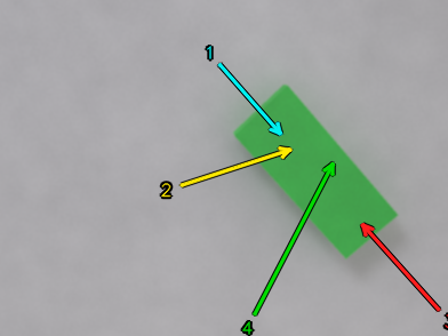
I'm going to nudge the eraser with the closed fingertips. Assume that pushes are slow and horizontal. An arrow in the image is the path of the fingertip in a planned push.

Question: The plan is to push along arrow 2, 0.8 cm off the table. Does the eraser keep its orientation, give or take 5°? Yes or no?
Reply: No
